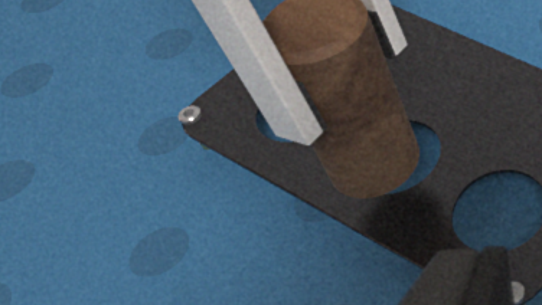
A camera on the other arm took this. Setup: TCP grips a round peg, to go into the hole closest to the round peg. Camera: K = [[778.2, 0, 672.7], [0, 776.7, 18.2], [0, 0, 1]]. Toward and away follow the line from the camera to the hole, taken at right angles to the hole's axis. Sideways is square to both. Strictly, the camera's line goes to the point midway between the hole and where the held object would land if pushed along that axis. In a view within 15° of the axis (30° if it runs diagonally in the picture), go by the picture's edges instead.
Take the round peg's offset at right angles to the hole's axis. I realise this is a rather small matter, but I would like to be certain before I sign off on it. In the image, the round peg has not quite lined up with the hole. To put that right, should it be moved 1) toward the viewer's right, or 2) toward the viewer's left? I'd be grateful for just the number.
1
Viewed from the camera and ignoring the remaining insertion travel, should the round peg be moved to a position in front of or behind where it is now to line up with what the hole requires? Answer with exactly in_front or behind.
behind
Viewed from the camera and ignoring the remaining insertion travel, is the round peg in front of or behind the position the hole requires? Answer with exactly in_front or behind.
in_front
